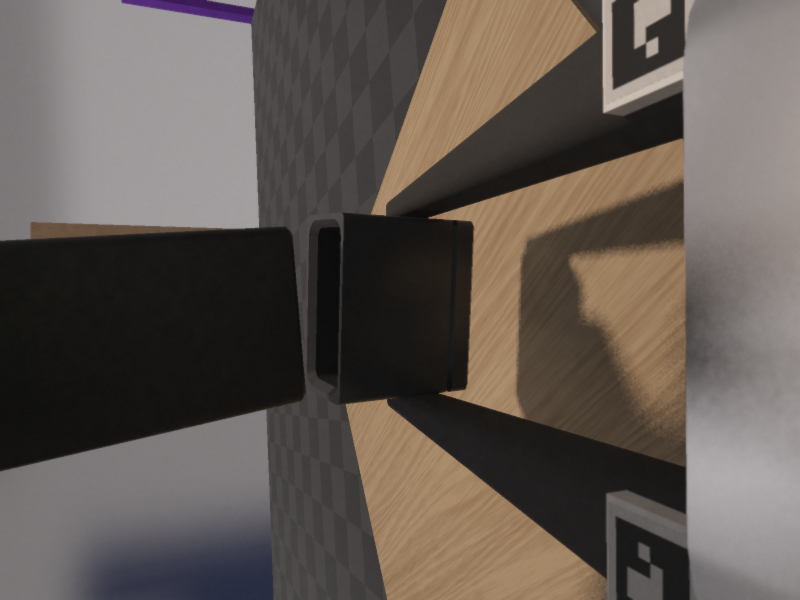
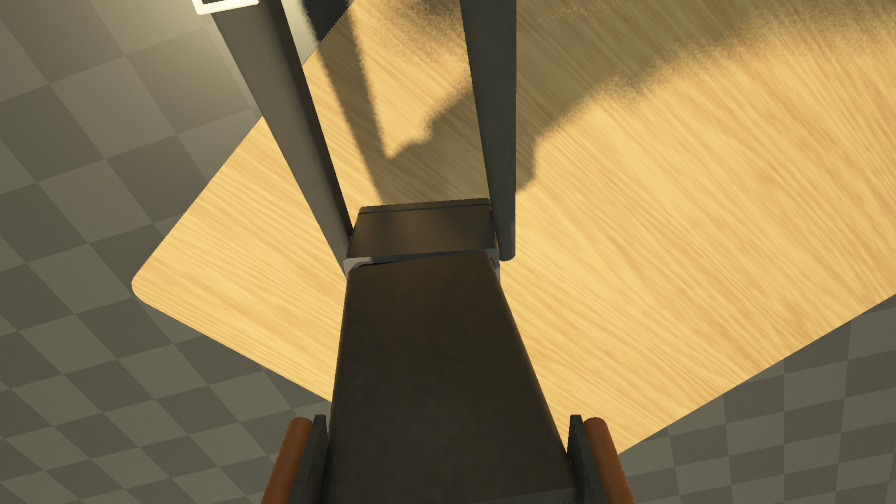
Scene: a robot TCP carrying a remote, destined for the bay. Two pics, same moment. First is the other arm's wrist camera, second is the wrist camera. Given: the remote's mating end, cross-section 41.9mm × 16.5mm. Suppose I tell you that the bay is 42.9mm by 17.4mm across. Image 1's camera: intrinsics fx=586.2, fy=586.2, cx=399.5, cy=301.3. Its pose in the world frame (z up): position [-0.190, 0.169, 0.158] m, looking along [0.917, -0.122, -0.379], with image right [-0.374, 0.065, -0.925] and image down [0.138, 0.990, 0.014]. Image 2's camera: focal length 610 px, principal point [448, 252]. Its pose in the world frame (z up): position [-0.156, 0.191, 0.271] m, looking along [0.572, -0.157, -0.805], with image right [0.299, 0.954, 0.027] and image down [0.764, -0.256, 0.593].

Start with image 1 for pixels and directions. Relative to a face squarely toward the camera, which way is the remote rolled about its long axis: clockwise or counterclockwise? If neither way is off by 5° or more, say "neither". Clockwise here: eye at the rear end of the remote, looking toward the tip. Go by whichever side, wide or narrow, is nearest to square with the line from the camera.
clockwise
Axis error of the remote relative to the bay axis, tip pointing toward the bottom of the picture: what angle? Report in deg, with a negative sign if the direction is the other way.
-6
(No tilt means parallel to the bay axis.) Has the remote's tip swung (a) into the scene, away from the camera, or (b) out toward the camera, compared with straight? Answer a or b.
a
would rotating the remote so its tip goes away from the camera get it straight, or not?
no
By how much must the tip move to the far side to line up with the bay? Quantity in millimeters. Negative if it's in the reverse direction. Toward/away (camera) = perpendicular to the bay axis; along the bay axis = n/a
9.3
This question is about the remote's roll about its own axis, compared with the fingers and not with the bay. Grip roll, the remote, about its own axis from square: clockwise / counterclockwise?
counterclockwise
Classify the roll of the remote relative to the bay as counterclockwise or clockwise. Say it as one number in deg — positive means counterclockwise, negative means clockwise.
1
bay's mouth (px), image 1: [322, 306]
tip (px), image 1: [287, 312]
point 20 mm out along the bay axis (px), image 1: [249, 307]
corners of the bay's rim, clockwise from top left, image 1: [311, 227], [337, 226], [334, 390], [309, 377]
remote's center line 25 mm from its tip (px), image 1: [183, 327]
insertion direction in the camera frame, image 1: [0.86, -0.02, 0.51]
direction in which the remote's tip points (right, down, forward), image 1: [0.82, -0.12, 0.56]
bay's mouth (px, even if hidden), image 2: [424, 286]
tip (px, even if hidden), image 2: [421, 282]
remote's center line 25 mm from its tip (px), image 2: [426, 324]
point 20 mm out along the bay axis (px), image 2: [422, 321]
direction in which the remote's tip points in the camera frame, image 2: [-0.10, -0.40, 0.91]
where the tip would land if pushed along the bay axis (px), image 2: [422, 260]
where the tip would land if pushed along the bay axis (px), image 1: [337, 311]
